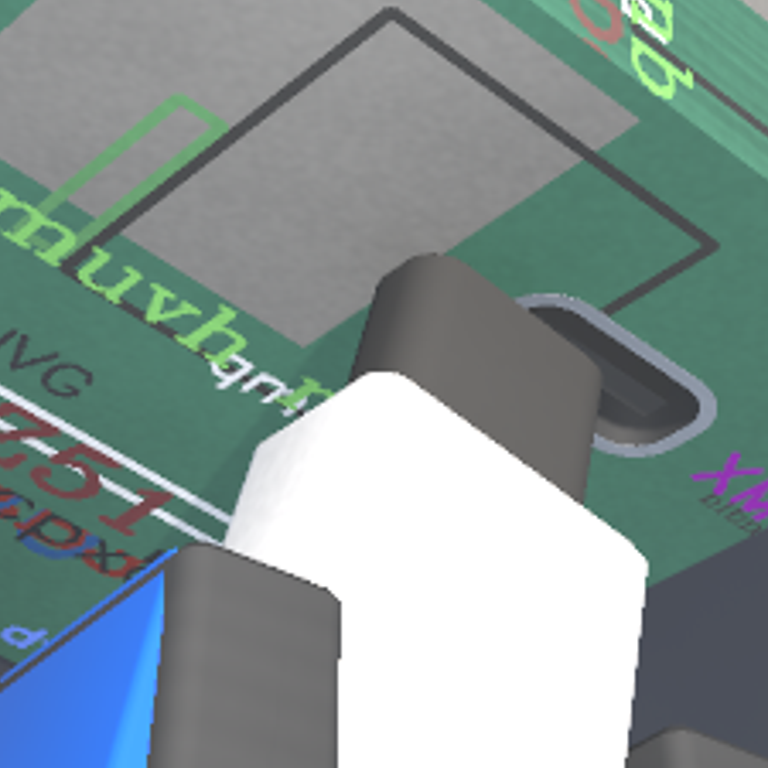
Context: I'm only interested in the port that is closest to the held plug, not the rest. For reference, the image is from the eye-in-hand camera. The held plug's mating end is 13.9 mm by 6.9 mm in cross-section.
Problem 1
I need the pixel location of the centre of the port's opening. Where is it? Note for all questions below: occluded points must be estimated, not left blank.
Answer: (591, 378)

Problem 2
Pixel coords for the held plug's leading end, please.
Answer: (489, 333)

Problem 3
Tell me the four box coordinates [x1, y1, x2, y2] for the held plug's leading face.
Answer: [378, 250, 601, 412]

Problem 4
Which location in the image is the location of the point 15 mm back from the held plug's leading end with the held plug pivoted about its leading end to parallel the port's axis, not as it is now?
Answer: (469, 590)

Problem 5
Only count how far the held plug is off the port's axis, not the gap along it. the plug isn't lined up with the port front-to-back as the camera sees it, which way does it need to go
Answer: back, away from the camera

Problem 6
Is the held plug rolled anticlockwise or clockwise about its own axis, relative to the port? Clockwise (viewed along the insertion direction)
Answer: Anticlockwise

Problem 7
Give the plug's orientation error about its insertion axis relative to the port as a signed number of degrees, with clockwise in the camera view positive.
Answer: -2°

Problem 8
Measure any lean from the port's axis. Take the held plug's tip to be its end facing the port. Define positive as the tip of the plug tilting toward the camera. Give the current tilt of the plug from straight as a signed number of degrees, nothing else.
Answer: -2

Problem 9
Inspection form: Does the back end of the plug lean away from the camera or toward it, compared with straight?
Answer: The back end leans 2° toward the camera.

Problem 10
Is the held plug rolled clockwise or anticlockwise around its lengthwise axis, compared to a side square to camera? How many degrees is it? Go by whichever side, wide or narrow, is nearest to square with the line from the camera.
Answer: Clockwise, 33°

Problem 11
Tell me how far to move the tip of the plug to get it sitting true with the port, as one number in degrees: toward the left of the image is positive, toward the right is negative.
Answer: 7°

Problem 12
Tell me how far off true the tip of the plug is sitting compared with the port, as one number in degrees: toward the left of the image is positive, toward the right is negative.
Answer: -7°
